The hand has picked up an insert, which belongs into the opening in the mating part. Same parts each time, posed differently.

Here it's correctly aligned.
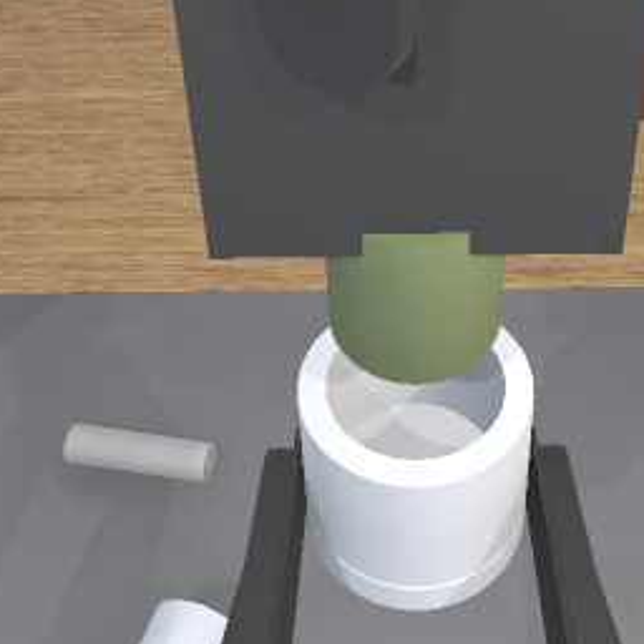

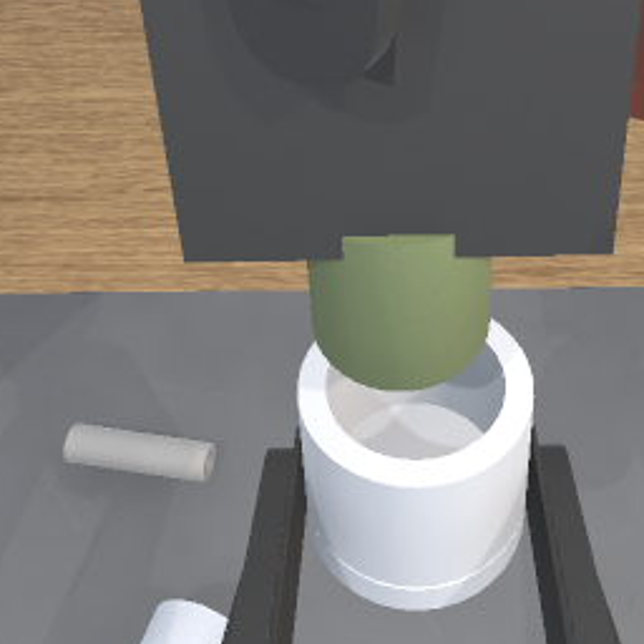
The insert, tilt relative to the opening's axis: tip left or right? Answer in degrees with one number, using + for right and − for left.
1

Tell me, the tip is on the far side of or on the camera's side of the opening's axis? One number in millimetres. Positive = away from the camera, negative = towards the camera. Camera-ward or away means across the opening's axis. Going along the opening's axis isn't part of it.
-2.8
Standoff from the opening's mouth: 12.7 mm

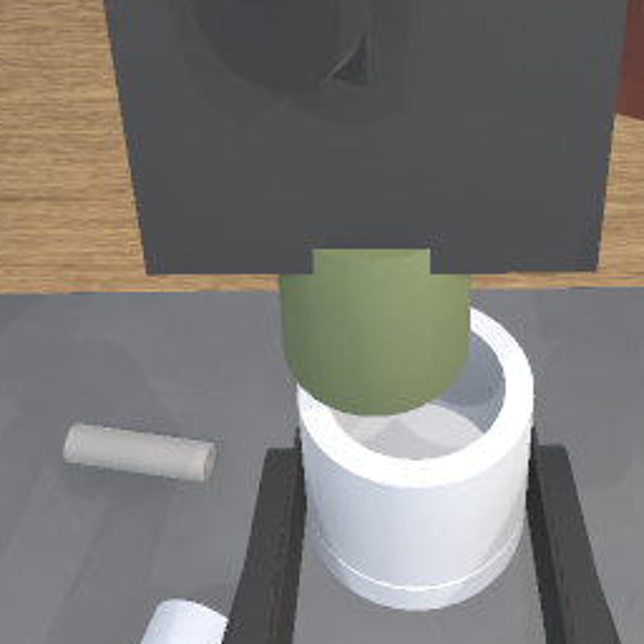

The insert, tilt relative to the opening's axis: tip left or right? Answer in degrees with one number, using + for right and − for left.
0

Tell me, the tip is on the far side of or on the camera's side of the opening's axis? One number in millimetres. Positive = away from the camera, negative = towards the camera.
-7.4
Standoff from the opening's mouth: 14.2 mm

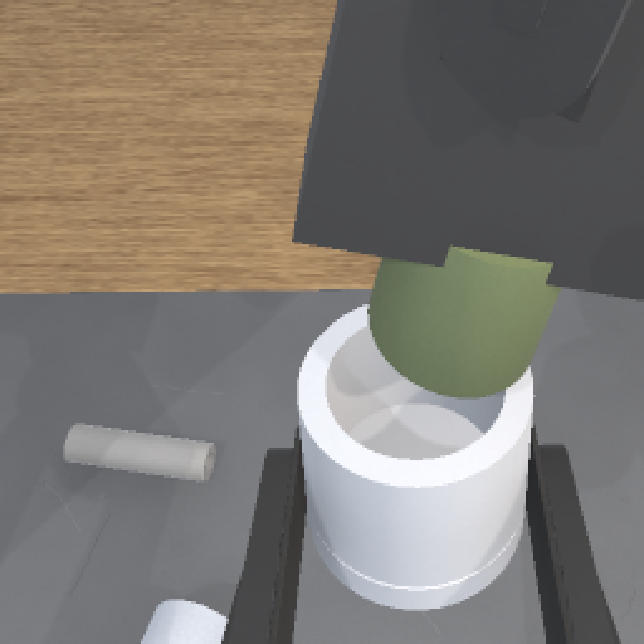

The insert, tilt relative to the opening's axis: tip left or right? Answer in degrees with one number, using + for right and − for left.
-13

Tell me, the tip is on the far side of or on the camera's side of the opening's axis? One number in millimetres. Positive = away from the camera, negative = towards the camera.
0.0
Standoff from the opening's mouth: 8.8 mm

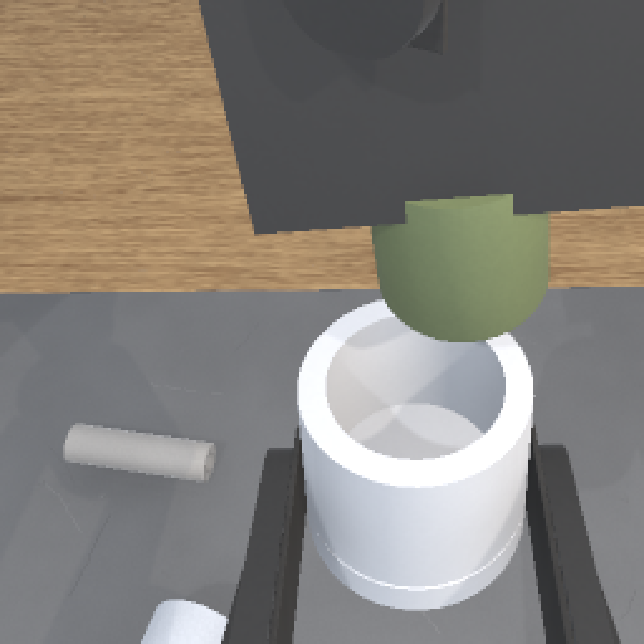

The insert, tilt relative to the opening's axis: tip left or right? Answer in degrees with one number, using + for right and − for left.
4

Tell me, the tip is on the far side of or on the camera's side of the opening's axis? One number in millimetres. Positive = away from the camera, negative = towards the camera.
2.9
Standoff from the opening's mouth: 14.9 mm

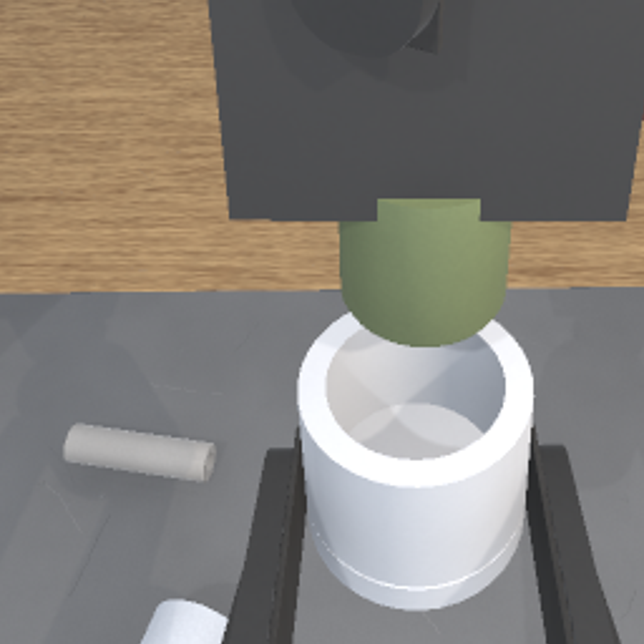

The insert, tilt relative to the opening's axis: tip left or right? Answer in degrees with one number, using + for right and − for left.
-1

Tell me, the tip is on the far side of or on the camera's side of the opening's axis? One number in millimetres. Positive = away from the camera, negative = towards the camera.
4.7
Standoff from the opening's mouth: 11.3 mm

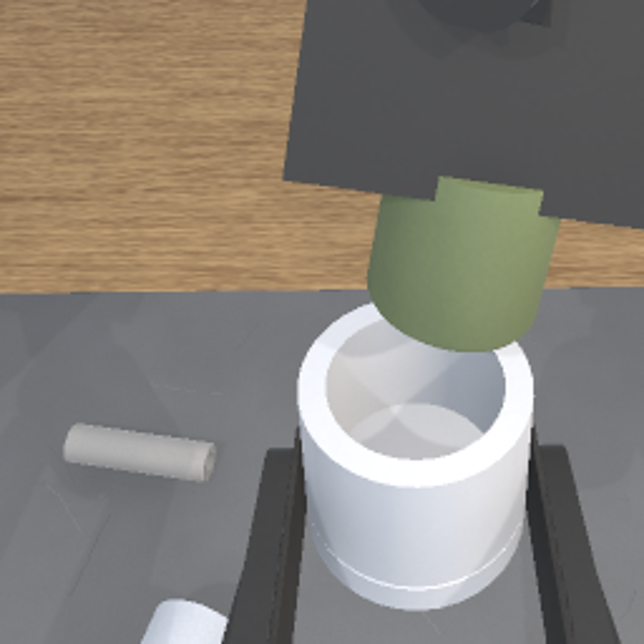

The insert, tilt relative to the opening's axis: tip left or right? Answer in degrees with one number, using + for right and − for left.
-10

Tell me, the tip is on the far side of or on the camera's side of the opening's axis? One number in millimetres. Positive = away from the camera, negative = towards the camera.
0.6
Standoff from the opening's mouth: 13.8 mm

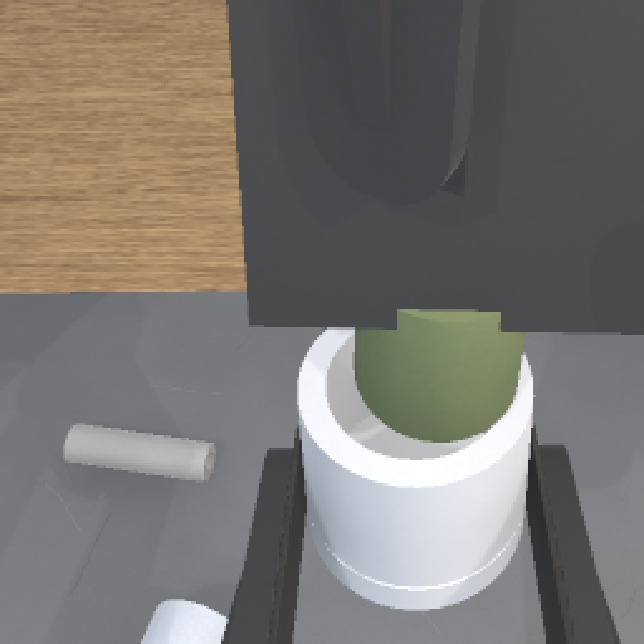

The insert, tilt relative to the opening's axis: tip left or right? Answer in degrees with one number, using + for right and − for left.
-3

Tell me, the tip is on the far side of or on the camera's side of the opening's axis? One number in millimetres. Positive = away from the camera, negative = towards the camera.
0.2
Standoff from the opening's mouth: 1.2 mm
